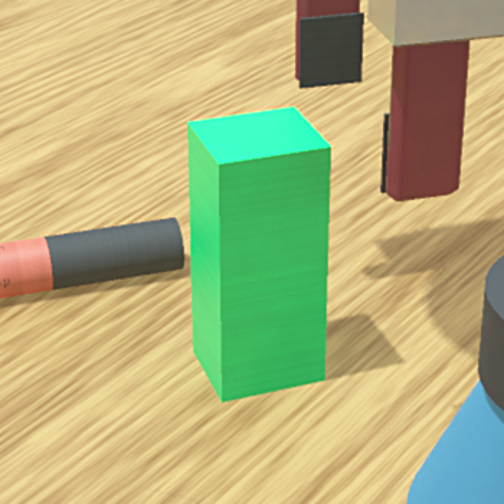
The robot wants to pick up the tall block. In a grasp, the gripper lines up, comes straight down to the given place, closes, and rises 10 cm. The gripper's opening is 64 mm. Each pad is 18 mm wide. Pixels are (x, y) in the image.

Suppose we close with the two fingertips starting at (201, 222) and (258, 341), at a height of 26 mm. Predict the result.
It's held firmly, and lifts cleanly.
